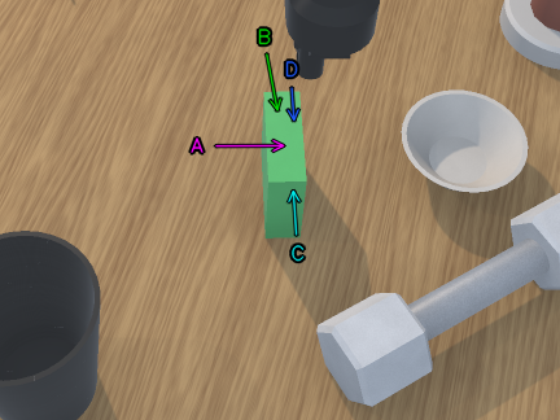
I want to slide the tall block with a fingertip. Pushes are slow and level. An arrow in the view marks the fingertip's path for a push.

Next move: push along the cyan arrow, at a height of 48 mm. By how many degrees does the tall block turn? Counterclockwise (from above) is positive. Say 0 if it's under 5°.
0
